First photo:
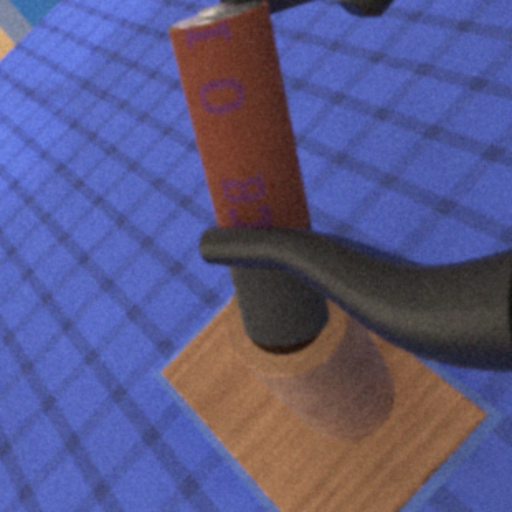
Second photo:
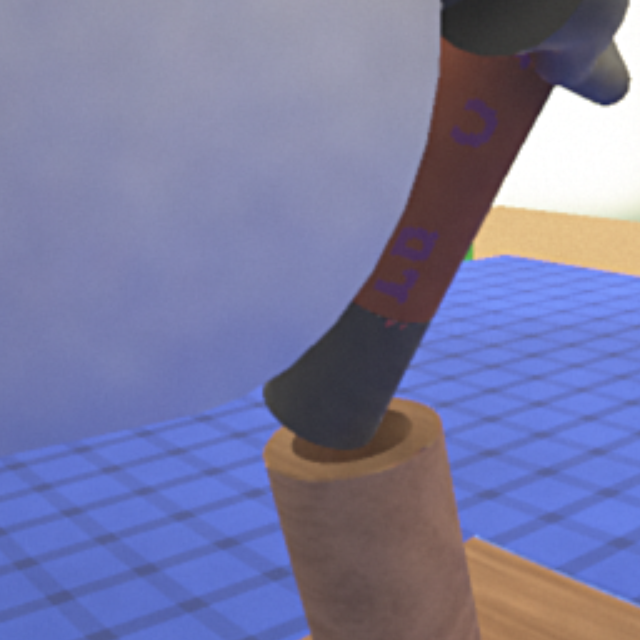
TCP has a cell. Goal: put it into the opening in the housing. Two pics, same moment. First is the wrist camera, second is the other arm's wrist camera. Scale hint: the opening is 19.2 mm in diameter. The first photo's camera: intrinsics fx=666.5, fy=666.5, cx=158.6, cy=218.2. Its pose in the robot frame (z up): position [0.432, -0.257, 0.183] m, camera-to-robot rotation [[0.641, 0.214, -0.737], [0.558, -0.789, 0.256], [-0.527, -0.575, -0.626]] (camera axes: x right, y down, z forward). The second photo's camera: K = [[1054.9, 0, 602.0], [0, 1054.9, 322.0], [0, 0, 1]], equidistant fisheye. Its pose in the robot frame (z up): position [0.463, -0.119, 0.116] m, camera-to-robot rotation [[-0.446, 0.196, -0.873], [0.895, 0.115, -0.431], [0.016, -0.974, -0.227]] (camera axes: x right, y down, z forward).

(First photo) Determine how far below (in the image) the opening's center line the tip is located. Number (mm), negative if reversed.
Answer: +4.2

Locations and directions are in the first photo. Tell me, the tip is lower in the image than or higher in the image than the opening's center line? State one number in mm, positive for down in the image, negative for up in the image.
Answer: +4.2

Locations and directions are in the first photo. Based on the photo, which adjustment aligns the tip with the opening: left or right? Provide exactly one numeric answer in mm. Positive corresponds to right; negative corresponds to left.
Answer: -1.5

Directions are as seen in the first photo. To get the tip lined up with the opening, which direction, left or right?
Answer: left

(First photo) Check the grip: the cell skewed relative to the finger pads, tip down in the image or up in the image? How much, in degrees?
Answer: down, 57°

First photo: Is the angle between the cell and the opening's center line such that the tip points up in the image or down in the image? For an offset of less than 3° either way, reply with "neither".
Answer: down
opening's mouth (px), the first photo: [284, 314]
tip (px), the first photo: [286, 321]
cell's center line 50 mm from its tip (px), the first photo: [235, 95]
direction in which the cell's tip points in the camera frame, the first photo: [0.26, 0.90, 0.35]
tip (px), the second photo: [317, 412]
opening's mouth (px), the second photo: [351, 434]
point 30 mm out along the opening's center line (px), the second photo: [315, 247]
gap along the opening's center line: 5.0 mm
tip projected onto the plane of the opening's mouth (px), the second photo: [324, 442]
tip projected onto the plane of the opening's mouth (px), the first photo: [293, 330]
